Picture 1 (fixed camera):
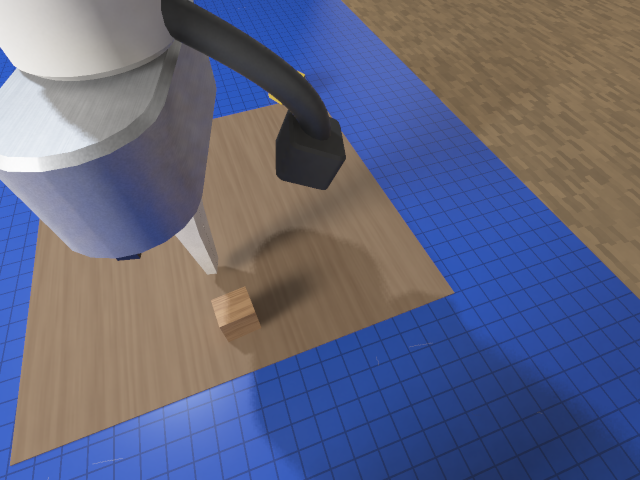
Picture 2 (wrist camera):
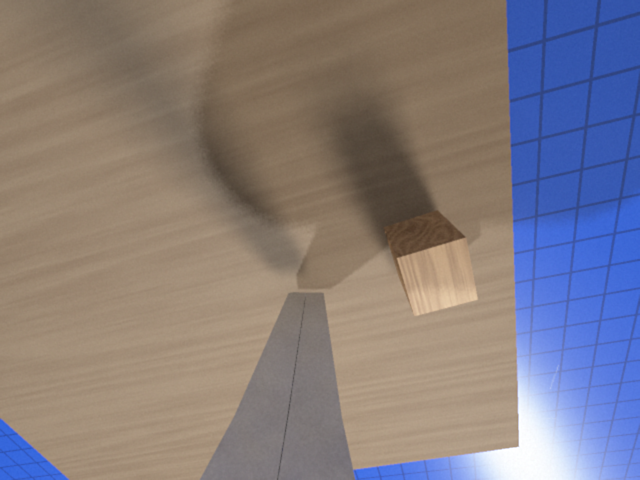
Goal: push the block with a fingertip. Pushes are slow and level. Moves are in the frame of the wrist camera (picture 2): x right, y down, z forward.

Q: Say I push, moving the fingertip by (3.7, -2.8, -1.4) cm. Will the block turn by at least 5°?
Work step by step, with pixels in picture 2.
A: The push goes from (306, 298) to (408, 227).
In picture 2, it goes mostly right.
The center of mass is at (426, 260). Projected to the push's height, it's at (421, 252).
The push's line passes above the center of mass.
Pushing right, above the center of mass, turns it clockwise.
Answer: Yes

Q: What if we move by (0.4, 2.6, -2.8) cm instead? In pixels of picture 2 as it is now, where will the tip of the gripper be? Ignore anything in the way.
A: (316, 399)

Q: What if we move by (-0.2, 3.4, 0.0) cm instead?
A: (300, 382)
